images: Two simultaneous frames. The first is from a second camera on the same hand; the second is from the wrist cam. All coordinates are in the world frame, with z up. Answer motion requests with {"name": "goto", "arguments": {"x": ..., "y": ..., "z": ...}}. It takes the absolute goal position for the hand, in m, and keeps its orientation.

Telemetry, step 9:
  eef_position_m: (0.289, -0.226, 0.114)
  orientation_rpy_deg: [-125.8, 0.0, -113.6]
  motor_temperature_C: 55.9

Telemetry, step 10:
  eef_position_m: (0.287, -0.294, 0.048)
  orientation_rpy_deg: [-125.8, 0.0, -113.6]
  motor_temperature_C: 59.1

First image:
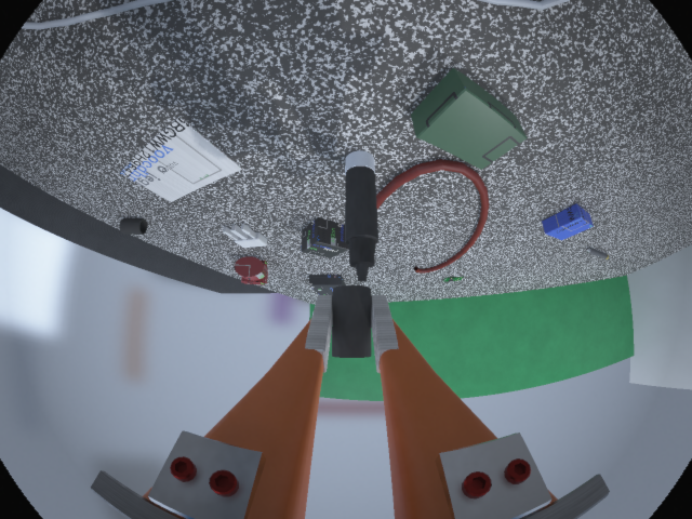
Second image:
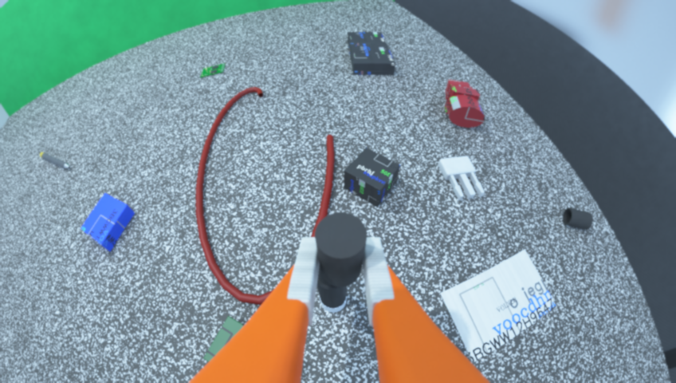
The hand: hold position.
{"name": "goto", "arguments": {"x": 0.287, "y": -0.294, "z": 0.048}}
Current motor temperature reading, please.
59.1 C
